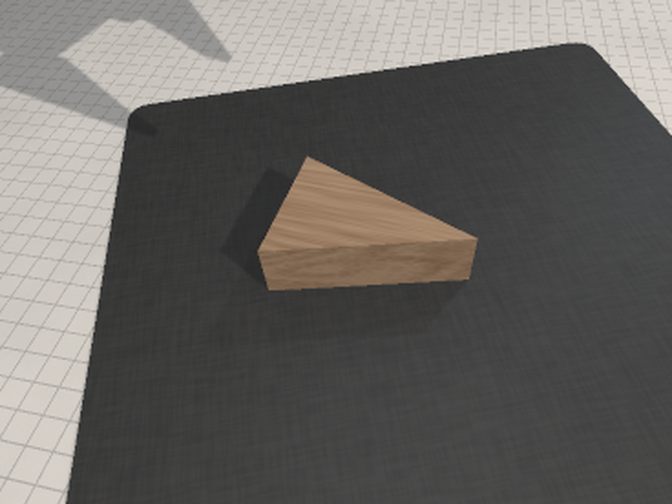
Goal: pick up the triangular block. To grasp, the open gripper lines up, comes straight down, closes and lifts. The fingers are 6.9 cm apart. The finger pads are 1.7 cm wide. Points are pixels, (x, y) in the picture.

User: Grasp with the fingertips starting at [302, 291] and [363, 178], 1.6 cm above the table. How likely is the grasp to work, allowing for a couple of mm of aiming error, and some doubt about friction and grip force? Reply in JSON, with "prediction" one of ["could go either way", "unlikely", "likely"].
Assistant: {"prediction": "likely"}
